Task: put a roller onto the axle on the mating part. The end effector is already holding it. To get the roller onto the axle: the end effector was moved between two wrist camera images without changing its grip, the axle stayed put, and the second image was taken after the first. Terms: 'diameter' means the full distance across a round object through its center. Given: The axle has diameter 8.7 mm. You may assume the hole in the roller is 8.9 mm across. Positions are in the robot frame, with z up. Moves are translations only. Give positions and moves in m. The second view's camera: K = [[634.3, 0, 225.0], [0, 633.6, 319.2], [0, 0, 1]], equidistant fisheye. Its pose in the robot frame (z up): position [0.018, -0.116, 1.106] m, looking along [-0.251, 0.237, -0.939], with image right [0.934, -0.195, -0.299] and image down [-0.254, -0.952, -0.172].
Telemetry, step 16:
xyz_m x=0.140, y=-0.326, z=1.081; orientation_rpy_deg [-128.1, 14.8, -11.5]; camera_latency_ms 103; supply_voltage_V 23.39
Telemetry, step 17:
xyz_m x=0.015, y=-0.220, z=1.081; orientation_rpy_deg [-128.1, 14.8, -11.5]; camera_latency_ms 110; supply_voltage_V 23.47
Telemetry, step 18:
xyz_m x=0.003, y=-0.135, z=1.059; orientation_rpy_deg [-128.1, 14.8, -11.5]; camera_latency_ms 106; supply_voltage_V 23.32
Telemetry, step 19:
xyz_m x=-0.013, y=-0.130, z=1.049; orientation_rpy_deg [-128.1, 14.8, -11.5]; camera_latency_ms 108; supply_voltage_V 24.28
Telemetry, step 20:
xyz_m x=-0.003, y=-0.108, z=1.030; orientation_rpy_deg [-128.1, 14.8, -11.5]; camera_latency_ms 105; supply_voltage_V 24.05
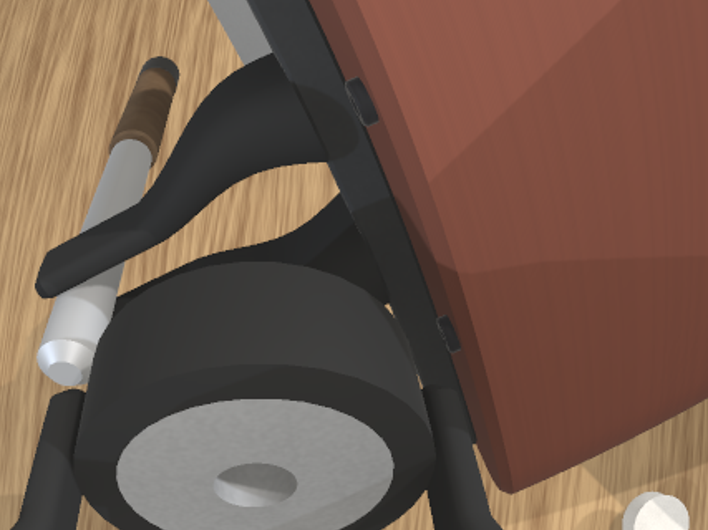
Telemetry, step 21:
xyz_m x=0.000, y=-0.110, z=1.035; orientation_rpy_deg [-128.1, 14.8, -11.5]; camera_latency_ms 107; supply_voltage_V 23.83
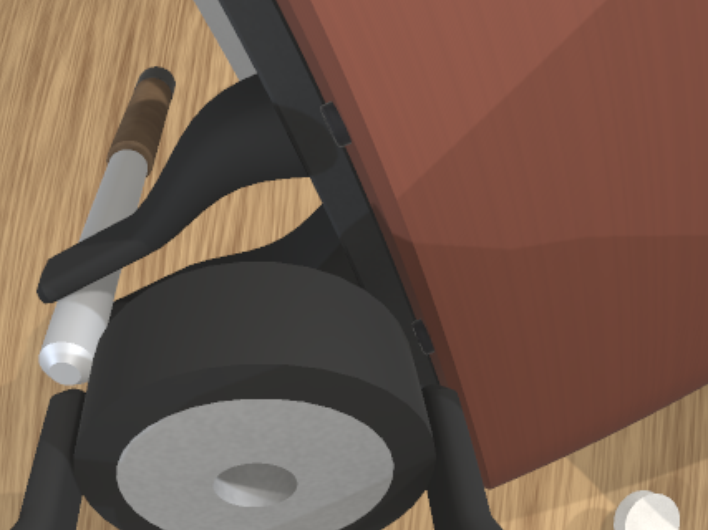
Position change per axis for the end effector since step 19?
x=0.013, y=0.020, z=-0.014
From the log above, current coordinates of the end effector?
x=0.000, y=-0.110, z=1.035
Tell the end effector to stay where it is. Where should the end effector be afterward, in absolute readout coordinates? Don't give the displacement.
x=0.000, y=-0.110, z=1.035
